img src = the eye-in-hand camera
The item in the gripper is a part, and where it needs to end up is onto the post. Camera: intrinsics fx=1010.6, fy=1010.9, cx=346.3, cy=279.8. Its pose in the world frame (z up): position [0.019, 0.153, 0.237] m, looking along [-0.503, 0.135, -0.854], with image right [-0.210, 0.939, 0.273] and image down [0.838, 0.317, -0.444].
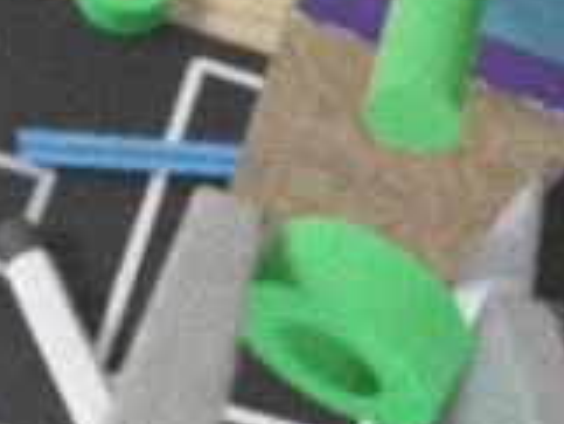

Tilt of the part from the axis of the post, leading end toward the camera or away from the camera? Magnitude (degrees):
3° toward

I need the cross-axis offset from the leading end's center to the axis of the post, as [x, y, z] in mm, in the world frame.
[0.0, 0.0, -0.2]

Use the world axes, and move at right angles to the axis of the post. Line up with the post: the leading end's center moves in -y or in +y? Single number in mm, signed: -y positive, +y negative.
0

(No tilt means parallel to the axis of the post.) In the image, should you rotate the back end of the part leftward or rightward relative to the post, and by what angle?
Rightward, 17°

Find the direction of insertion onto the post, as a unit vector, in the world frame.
[-1.00, 0.00, 0.00]
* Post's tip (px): (412, 118)
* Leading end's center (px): (371, 294)
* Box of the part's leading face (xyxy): [274, 215, 473, 364]
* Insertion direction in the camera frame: [0.21, -0.84, 0.50]
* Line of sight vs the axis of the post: 50°
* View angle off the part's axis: 64°
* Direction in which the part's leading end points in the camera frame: [0.50, -0.75, 0.43]
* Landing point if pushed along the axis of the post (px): (412, 118)
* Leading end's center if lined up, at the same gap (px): (370, 295)
